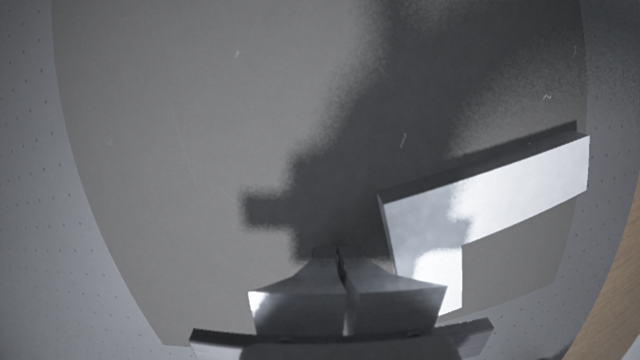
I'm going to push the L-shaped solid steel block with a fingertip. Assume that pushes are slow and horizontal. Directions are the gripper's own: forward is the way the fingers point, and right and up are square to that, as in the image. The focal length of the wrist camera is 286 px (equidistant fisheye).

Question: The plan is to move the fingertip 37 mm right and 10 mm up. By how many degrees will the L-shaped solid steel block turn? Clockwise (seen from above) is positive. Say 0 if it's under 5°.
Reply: 0

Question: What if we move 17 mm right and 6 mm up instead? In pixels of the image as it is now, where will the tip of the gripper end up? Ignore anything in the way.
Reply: (377, 249)

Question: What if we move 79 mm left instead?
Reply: (164, 255)
